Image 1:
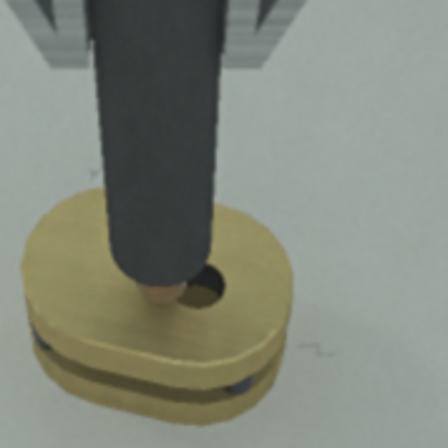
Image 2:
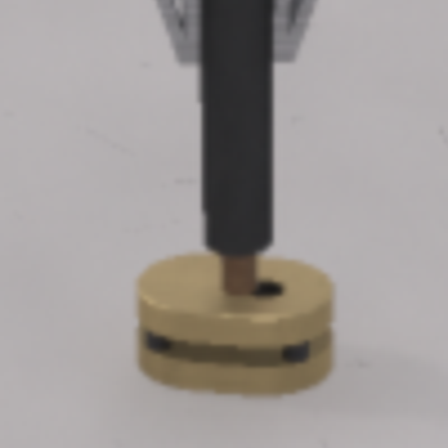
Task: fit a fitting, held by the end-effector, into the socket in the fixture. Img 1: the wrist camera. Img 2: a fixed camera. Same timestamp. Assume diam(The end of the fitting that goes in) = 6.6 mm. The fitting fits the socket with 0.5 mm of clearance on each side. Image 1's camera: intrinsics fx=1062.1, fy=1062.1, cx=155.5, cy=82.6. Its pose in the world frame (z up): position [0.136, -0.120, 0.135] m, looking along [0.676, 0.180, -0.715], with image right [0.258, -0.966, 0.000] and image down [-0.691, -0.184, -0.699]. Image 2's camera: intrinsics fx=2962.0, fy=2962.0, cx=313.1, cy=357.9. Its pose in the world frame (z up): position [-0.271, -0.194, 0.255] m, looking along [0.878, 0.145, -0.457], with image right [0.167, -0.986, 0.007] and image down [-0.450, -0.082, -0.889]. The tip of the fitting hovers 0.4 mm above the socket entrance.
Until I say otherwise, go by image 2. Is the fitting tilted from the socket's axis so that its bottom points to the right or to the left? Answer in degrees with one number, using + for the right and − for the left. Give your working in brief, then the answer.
Bottom at x=239, y=288
50 mm back along its center line: x=235, y=41
If it were straight, that would be at x=237, y=33
The difference has a component of 1.9 px to the left
At about 5.68 px/mm, that's 1.9 / 5.68 = 0.3 mm
Its rear end leans asin(0.3 / 50) = 0° that way
So: 0
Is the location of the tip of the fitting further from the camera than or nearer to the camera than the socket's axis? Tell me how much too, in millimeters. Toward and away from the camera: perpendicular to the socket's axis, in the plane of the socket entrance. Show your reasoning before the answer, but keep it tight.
Image 2: bottom at x=239, y=288, socket at x=265, y=289
Image 1: bottom at x=161, y=282, socket at x=197, y=284
Let g be the gap along the axis, d the offset away from image 2's camera, and s the offset to the right in image 2
s ≈ -4.8 mm
In image 2 it looks 0.2 mm out along the axis: 0.9 g + 0.44 d = 0.2
In image 1 it looks 0.0 mm out along the axis: 0.55 g + 0.83 d = 0.0
Solving: g = 0.3 mm, d = -0.2 mm
So: nearer, 0.2 mm
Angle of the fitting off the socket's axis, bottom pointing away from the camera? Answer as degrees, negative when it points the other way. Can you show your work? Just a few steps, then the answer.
If it were straight, the fitting would be seen about 64° from end-on
It's seen about 60° from end-on
Its rear end leans 64 - 60 = 4° nearer to the camera, so its bottom points further from the camera
So: 4
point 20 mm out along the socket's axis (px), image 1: x=202, y=189
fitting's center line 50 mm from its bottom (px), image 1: x=156, y=21
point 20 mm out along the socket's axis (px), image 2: x=264, y=190
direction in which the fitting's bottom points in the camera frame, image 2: [0.00, 0.85, 0.52]
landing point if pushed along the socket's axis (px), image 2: x=239, y=289
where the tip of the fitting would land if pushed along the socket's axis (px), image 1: x=161, y=284
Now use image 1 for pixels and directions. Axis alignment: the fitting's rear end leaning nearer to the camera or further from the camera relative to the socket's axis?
nearer
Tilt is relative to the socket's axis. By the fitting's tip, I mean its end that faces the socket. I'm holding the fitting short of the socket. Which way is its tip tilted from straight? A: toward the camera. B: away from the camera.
B
